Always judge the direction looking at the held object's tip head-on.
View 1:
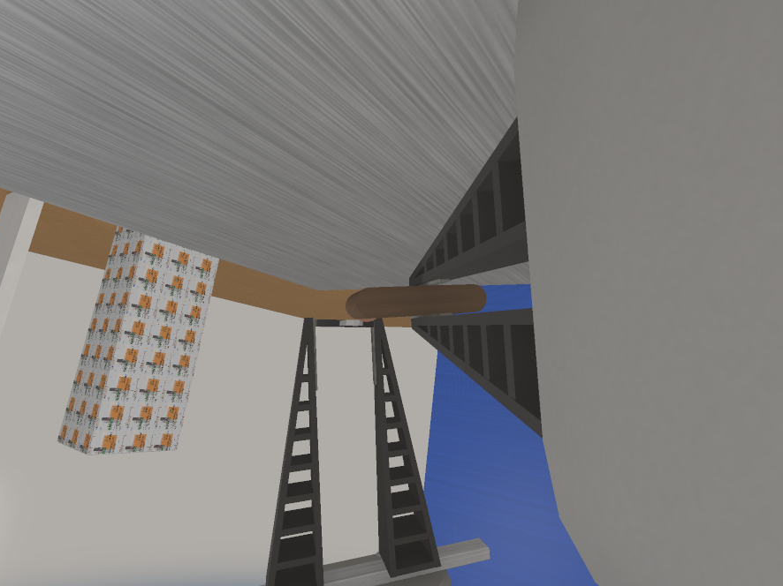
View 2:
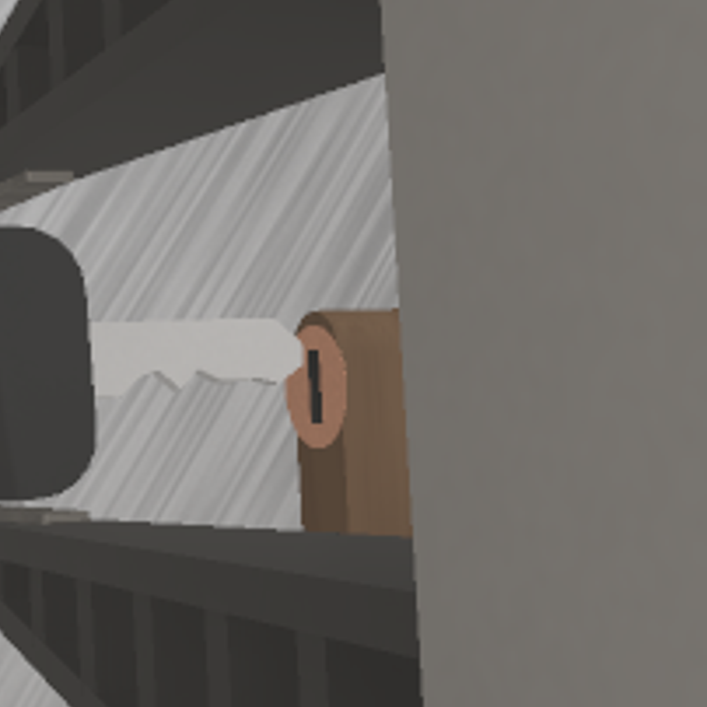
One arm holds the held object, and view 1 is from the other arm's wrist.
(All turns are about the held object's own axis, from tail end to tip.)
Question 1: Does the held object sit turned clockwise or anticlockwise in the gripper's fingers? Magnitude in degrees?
Clockwise, 4°
